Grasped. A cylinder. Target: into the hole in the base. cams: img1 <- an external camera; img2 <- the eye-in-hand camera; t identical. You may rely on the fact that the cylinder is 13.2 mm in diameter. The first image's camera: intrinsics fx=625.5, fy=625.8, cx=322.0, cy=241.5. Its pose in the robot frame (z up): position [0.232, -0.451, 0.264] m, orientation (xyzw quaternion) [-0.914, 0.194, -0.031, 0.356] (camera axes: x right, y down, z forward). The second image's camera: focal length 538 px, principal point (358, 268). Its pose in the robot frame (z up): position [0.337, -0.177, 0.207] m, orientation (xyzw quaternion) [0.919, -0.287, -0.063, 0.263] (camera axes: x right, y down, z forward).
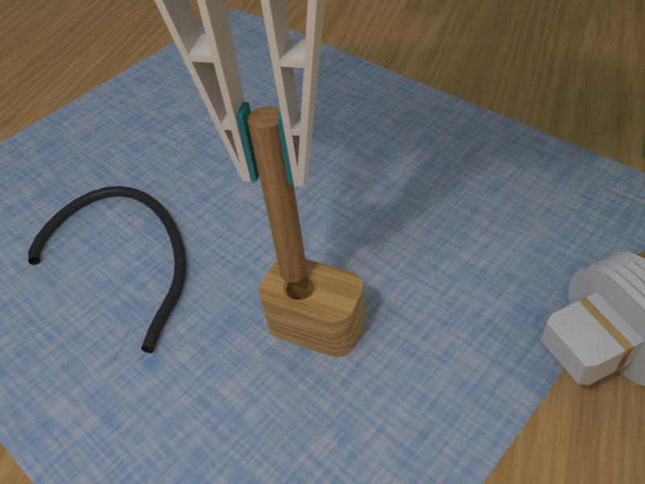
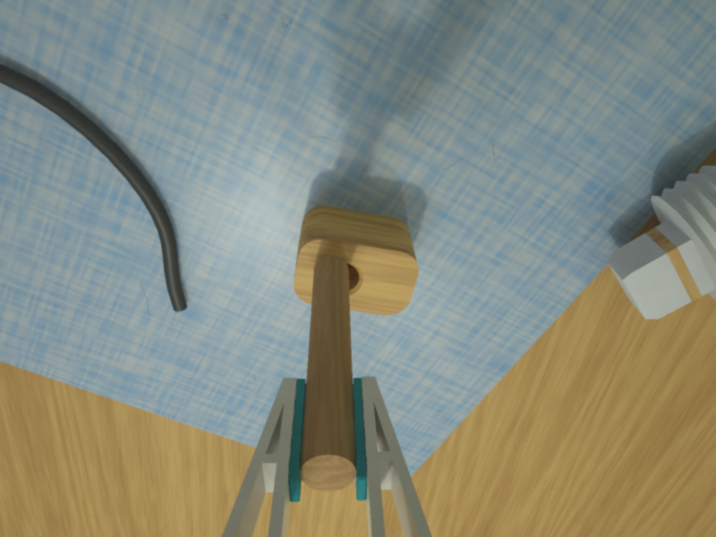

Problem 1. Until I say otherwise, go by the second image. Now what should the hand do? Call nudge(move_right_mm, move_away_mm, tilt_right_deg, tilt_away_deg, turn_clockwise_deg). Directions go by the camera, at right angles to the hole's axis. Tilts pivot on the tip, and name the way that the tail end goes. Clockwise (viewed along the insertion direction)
nudge(4.3, 5.9, 0, 0, 0)
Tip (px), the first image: (293, 271)
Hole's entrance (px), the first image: (299, 286)
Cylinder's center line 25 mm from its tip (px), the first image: (287, 236)
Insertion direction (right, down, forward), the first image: [0.08, 0.66, 0.74]
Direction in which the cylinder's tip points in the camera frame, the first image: [0.08, 0.66, 0.74]
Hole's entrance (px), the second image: (342, 279)
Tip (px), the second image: (331, 270)
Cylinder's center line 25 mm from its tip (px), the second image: (330, 309)
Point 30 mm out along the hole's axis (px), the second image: (343, 326)
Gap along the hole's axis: 3 mm
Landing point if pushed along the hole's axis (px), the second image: (331, 266)
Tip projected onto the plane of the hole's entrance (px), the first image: (294, 275)
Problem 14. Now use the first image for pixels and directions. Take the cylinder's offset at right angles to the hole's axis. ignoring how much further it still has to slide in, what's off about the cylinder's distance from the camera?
it's too far
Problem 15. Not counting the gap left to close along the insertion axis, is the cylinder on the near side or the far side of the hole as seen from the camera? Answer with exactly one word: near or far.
far
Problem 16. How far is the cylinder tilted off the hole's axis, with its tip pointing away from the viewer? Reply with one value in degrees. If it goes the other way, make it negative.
0
